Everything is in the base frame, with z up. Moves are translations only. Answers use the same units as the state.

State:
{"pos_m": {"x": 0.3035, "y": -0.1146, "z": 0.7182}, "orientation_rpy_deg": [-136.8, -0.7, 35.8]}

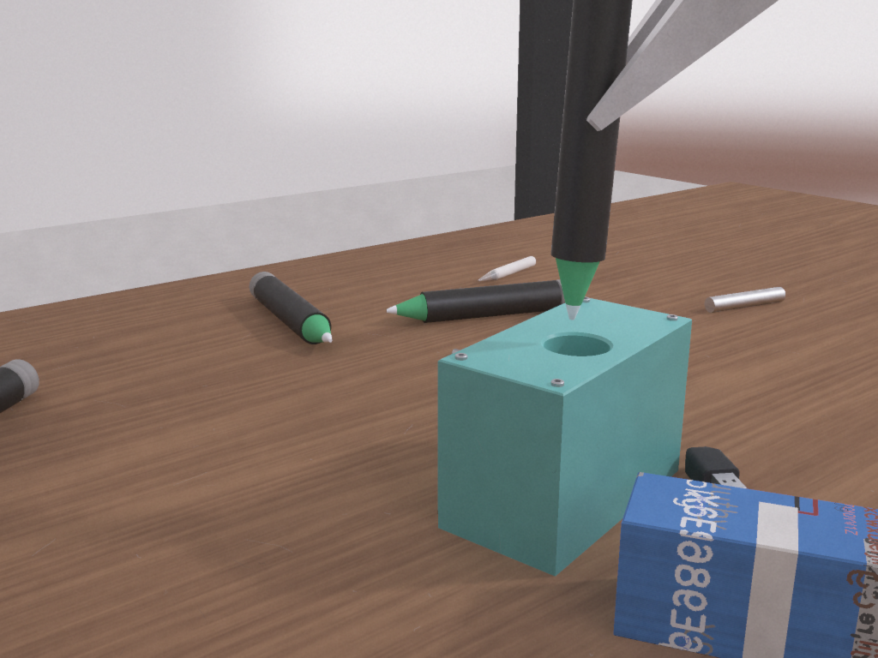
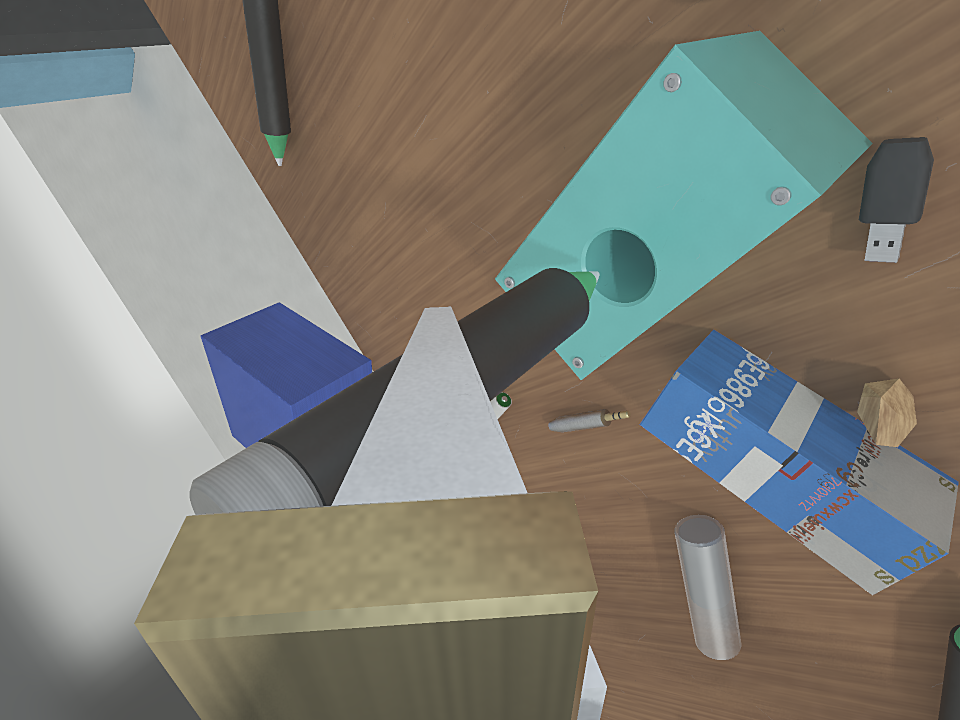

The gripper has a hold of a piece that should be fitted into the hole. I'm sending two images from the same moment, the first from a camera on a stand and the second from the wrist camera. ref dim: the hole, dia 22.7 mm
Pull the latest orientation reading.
[-136.8, -0.7, 35.8]

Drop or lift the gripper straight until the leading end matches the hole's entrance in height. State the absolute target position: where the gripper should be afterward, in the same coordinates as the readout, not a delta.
{"x": 0.3035, "y": -0.1146, "z": 0.7096}
